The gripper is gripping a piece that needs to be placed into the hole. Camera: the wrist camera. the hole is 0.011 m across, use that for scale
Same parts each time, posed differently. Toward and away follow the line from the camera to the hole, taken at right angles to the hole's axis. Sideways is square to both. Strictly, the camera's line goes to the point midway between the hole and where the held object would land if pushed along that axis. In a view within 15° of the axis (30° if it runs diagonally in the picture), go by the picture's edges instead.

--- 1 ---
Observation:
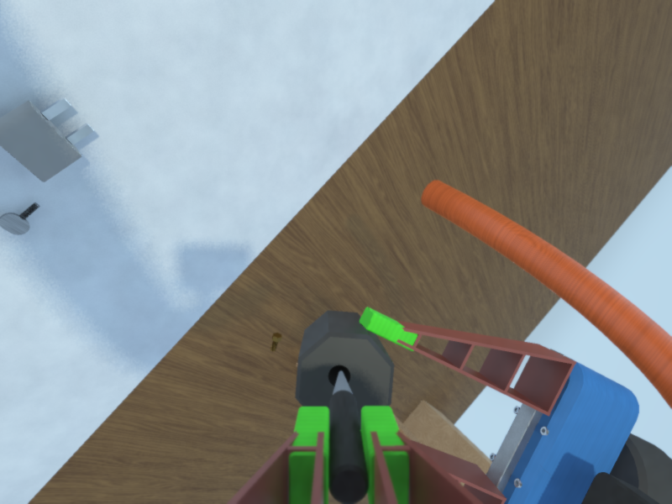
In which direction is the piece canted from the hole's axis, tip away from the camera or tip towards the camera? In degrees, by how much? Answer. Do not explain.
0°
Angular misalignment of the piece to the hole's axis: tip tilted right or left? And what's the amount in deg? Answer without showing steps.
1° right
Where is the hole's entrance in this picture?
(339, 376)

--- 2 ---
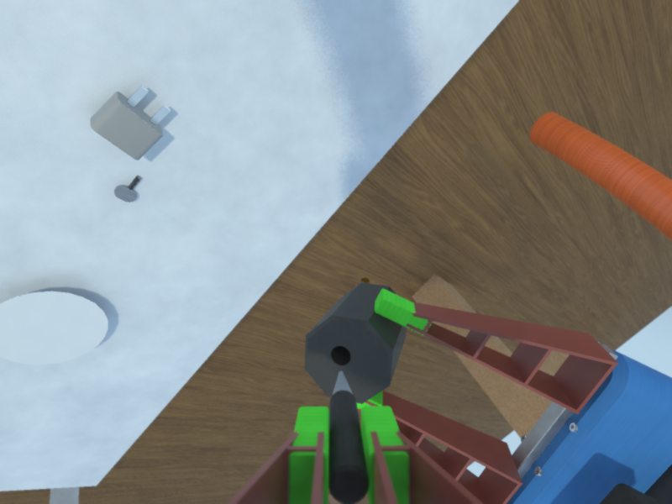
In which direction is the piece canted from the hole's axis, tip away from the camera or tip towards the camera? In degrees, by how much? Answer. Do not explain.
18° away
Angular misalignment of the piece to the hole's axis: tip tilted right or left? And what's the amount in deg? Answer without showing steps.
10° left
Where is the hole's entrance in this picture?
(340, 355)

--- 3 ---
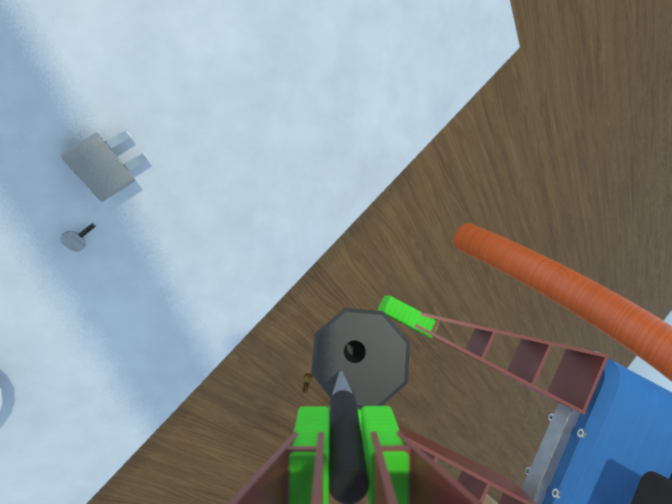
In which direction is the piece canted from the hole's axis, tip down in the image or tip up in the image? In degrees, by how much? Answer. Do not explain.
10° up
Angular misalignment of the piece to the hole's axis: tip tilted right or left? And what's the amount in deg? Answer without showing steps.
5° left
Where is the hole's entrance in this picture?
(354, 351)

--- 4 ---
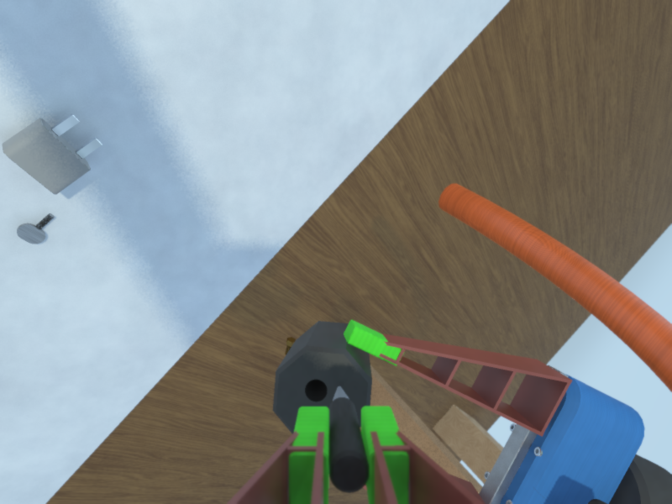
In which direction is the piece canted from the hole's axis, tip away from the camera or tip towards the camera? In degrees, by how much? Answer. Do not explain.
7° away
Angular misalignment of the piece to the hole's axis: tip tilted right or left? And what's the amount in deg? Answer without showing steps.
3° left
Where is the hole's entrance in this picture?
(316, 390)

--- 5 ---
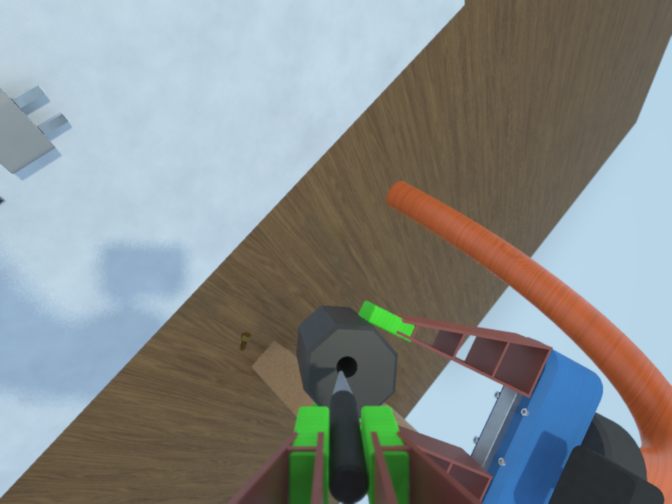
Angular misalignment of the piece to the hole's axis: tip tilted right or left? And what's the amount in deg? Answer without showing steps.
7° right
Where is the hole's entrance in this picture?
(346, 367)

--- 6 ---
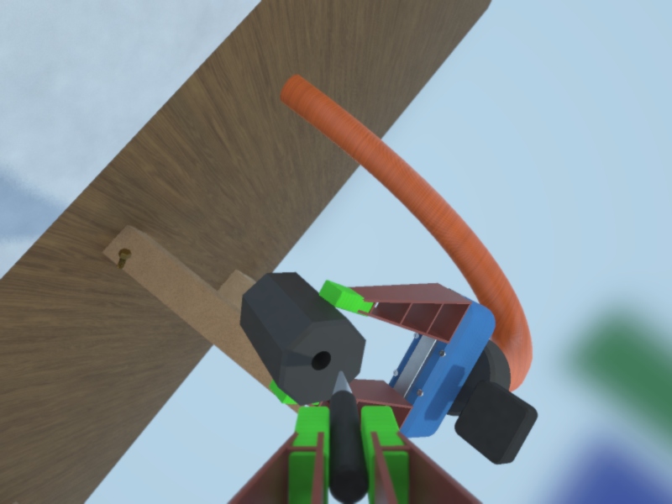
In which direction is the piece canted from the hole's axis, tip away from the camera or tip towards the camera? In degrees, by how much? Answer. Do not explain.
32° away
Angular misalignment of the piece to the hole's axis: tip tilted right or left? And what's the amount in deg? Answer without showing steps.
11° right
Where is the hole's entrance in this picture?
(321, 360)

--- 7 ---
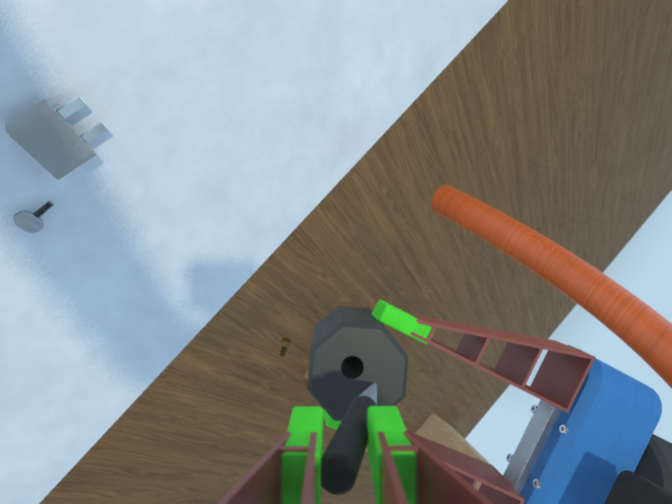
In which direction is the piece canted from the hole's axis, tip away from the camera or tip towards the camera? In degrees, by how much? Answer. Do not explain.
6° away
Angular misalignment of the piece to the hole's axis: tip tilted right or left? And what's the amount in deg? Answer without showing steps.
11° right
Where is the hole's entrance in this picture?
(352, 367)

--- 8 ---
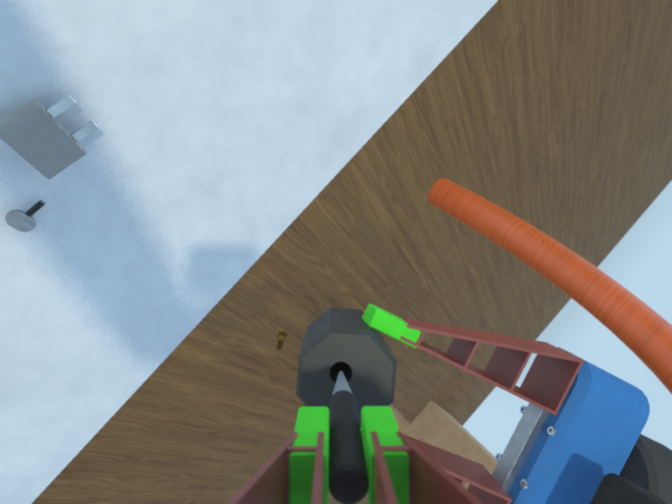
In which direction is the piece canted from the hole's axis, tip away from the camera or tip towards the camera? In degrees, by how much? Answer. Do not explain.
0°
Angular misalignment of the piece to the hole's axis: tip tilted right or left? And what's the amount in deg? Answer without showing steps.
0°
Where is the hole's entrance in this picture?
(340, 372)
